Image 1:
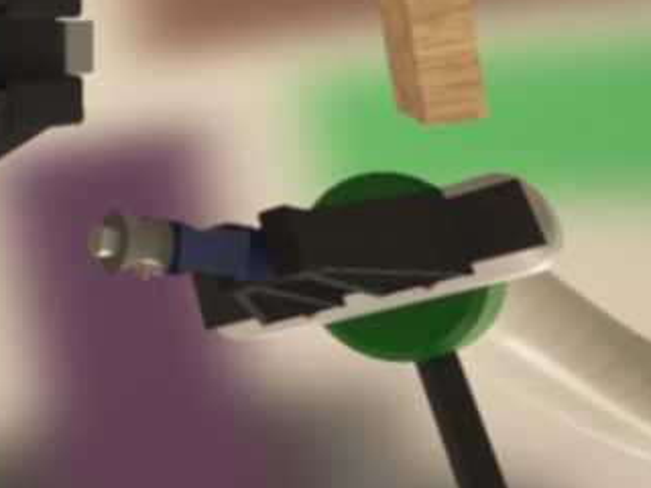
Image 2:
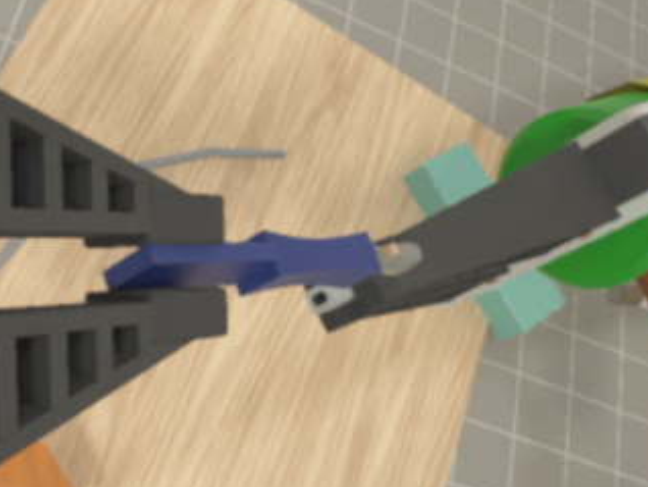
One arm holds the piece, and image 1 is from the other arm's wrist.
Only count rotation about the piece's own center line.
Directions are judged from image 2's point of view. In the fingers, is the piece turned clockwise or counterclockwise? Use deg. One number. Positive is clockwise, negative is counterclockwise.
-22
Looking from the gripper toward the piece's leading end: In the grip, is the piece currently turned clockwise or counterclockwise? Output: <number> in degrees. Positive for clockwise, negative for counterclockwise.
-22
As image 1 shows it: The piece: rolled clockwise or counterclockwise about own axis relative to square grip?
clockwise
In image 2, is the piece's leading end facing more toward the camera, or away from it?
away
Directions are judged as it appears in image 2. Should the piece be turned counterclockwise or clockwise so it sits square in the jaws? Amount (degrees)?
clockwise, 22°
